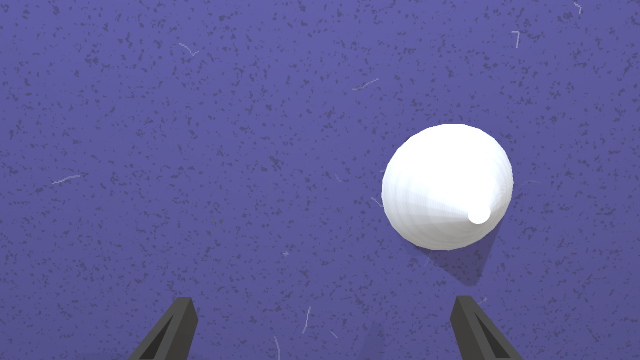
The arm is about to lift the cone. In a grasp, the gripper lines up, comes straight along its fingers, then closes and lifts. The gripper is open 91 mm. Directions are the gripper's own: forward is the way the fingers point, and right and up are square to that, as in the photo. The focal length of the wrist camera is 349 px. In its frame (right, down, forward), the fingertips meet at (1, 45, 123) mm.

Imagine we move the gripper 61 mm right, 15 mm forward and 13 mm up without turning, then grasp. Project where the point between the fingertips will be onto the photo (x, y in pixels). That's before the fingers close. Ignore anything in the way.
(490, 249)

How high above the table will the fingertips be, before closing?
37 mm

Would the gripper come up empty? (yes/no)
yes
